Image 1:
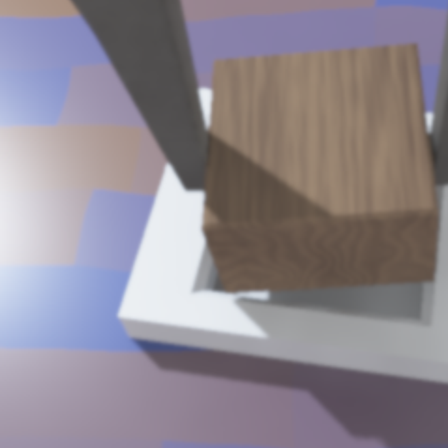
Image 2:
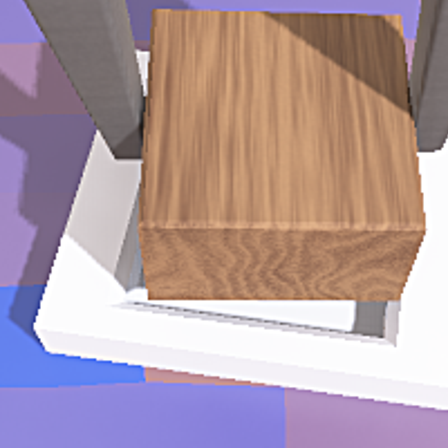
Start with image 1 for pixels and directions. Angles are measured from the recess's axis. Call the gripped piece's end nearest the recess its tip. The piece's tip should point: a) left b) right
a

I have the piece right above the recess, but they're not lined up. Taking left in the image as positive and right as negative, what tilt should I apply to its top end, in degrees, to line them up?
-4°

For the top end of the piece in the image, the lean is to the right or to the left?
left

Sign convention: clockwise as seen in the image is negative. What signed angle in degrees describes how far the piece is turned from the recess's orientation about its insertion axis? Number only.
10

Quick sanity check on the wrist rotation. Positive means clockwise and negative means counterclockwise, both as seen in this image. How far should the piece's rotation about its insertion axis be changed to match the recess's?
10°
